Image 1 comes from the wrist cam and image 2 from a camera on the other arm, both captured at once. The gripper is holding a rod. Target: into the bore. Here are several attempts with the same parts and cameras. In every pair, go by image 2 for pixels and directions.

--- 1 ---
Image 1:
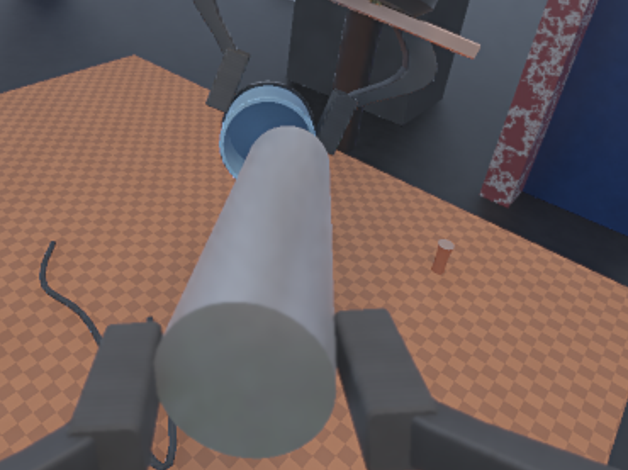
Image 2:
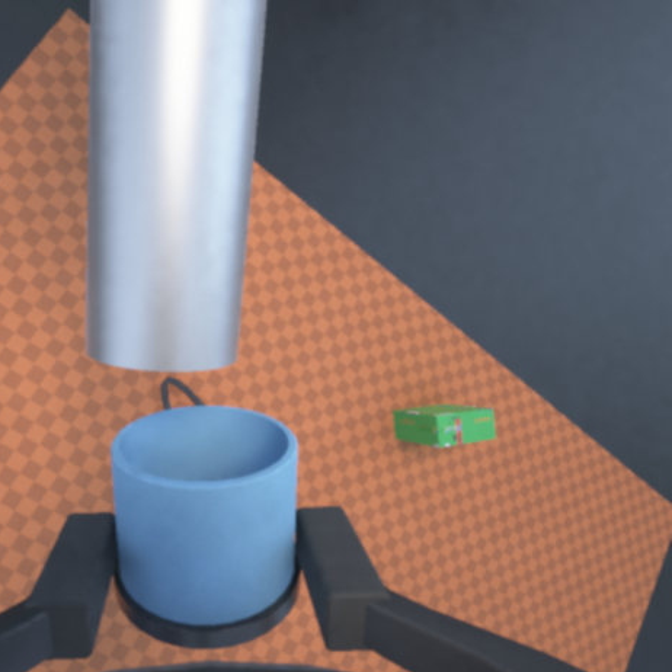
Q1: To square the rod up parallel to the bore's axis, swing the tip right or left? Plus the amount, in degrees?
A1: right, 5°

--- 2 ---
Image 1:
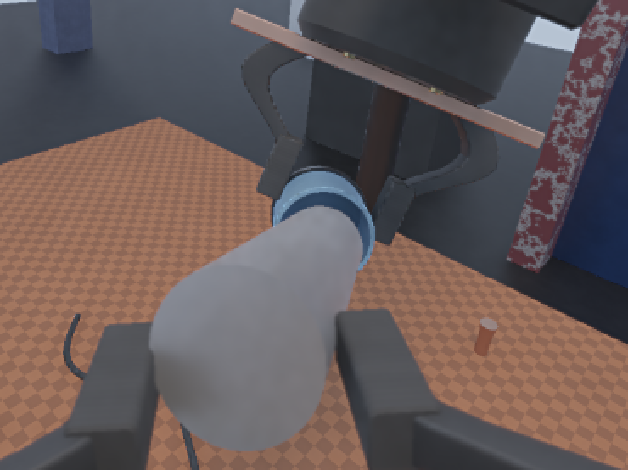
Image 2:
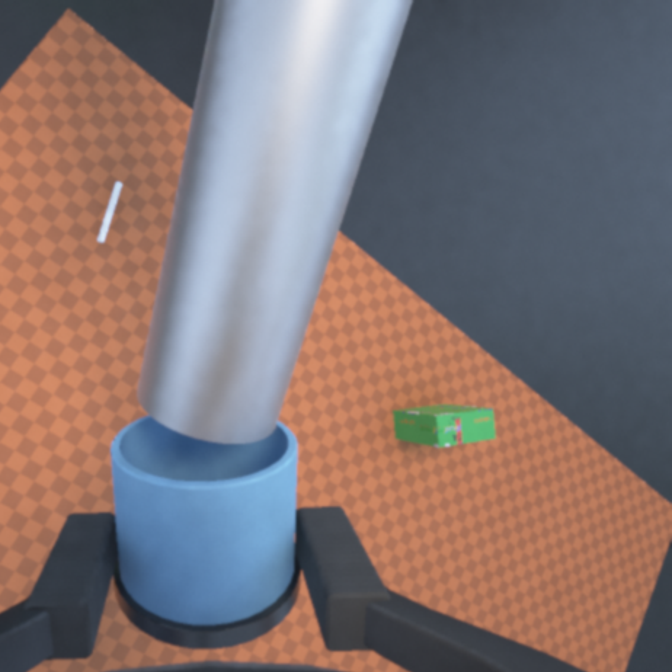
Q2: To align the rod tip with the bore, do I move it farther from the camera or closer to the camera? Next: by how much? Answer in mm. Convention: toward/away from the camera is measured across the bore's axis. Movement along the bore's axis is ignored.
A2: closer, 1.9 mm
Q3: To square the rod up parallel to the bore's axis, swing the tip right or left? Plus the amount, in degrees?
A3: right, 14°

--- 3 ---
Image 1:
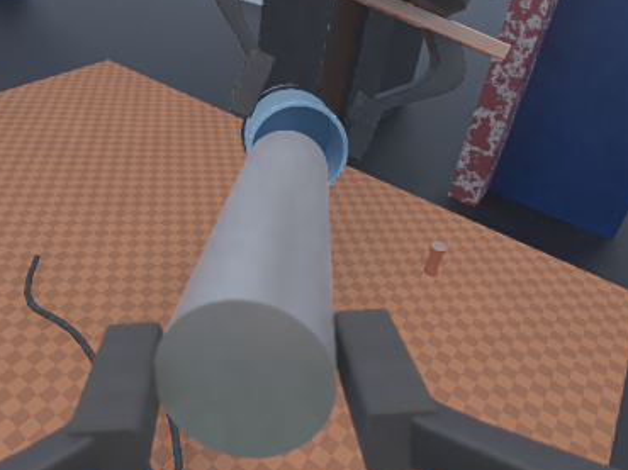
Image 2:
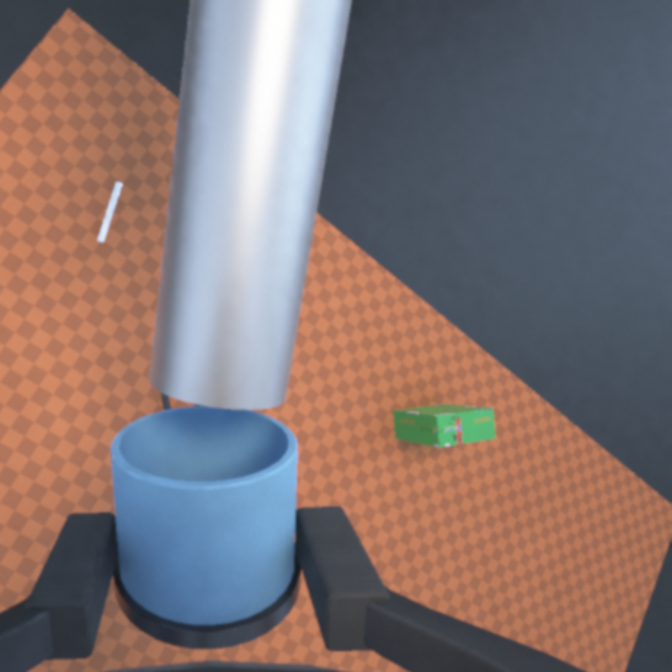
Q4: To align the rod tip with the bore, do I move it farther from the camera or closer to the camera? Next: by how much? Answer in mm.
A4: closer, 6.1 mm
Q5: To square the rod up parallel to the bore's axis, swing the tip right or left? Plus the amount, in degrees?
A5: right, 8°

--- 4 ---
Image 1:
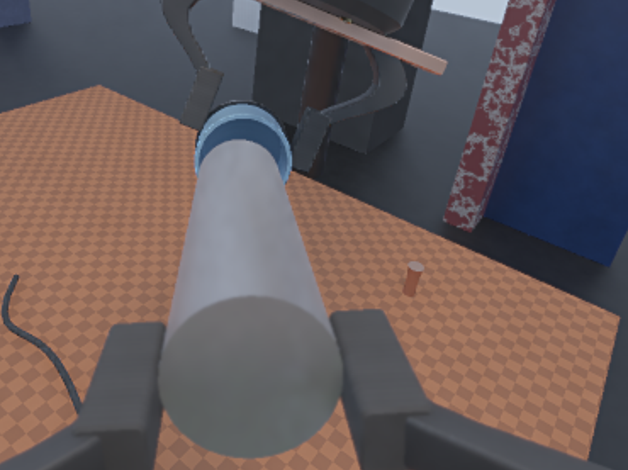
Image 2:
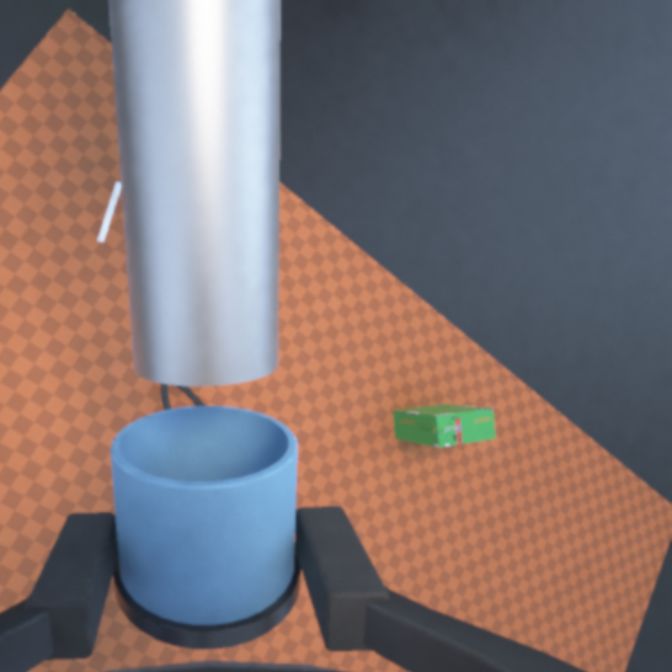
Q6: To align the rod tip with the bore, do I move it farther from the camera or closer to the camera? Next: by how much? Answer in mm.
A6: closer, 3.2 mm
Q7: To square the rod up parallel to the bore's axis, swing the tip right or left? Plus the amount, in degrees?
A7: left, 1°
